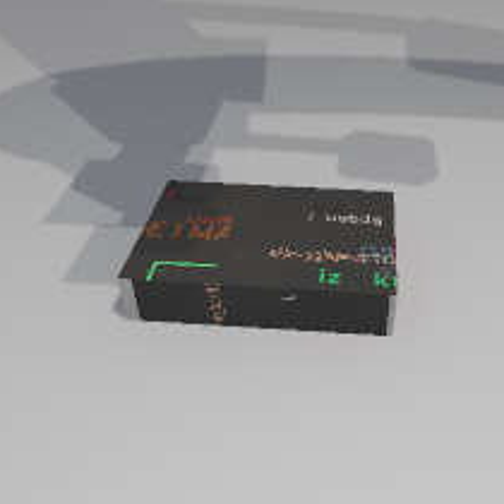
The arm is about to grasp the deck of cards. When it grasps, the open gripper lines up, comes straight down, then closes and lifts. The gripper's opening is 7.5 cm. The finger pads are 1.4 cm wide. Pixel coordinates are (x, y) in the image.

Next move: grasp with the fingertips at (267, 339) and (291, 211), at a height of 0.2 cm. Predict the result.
It's held firmly, and lifts cleanly.
